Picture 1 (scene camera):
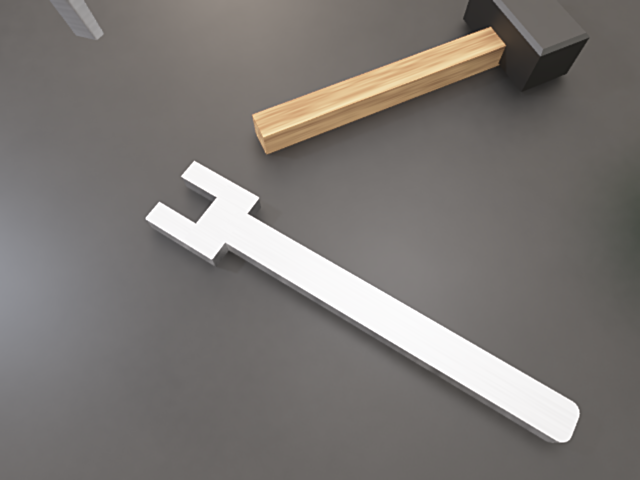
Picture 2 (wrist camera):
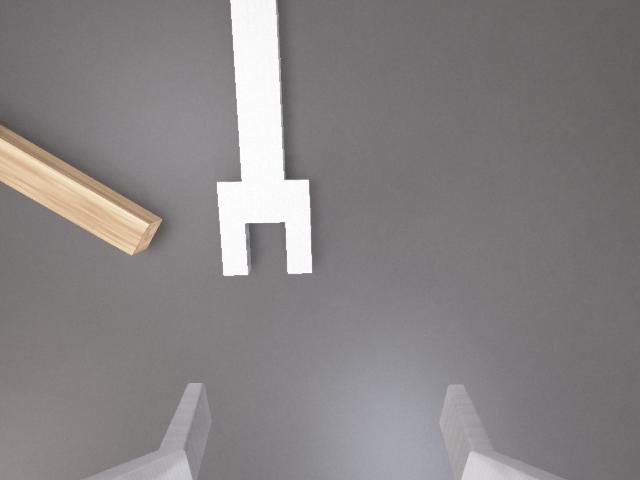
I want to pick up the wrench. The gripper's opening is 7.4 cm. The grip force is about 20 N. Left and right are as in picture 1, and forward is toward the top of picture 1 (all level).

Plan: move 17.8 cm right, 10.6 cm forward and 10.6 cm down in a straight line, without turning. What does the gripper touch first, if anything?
Nothing
